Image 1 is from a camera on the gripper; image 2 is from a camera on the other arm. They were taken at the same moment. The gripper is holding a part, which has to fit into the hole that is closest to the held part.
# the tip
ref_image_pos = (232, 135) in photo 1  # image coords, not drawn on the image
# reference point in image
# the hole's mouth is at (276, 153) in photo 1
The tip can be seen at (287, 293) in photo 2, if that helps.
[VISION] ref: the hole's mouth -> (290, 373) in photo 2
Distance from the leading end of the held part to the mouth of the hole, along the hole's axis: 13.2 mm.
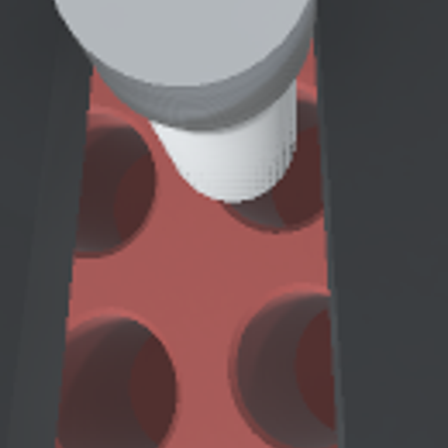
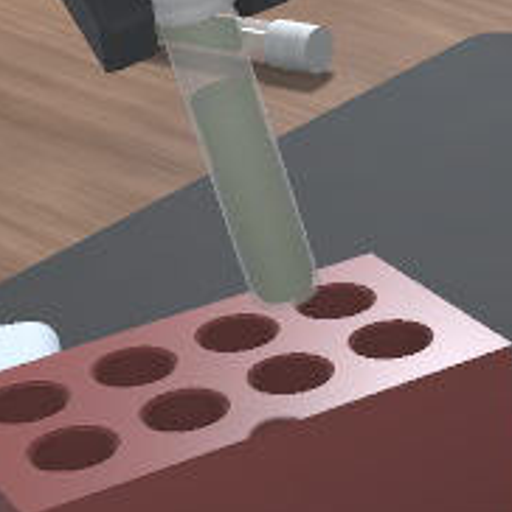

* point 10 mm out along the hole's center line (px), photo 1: (252, 139)
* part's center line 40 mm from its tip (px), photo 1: (205, 38)
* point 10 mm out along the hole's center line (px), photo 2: (283, 314)
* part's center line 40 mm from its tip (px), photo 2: (208, 53)
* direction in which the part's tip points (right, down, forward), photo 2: [0.20, 0.84, 0.51]
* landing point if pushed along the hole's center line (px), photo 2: (296, 371)
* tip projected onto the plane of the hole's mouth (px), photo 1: (265, 154)

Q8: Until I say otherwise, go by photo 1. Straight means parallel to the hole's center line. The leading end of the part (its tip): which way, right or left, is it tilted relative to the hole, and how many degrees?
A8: Left, 10.9°

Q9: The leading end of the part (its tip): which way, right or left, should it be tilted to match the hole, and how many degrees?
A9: Right, 10.9°

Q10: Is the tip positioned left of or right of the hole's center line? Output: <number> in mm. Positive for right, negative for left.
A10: -1.0

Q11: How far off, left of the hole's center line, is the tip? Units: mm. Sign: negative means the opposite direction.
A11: +1.0

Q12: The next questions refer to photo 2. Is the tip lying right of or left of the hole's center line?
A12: right

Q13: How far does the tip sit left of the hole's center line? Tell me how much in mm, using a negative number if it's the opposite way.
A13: -0.9
